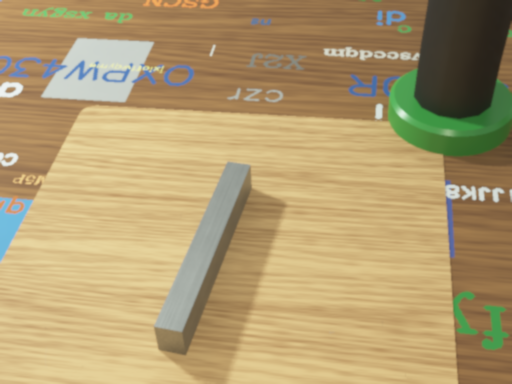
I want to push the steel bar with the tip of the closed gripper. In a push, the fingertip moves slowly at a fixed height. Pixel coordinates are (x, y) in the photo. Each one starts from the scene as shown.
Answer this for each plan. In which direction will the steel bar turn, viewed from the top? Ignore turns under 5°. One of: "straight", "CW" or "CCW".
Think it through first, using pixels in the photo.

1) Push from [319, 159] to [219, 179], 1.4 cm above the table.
Center of mass: [208, 248]
Looking along the push, its line passes 5.7 cm right of the center of mass.
Pushing on the right turns it counterclockwise.
Answer: CCW

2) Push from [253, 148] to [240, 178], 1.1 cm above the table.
Center of mass: [208, 248]
Looking along the push, its line passes 0.2 cm left of the center of mass.
That leaves almost no lever to turn it.
Answer: straight

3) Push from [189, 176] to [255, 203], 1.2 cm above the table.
Center of mass: [208, 248]
Looking along the push, its line passes 4.7 cm left of the center of mass.
Pushing on the left turns it clockwise.
Answer: CW

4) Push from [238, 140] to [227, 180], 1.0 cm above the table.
Center of mass: [208, 248]
The line of the push goes through the center of mass.
That leaves almost no lever to turn it.
Answer: straight

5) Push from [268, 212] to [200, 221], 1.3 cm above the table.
Center of mass: [208, 248]
Looking along the push, its line passes 2.2 cm right of the center of mass.
Pushing on the right turns it counterclockwise.
Answer: CCW
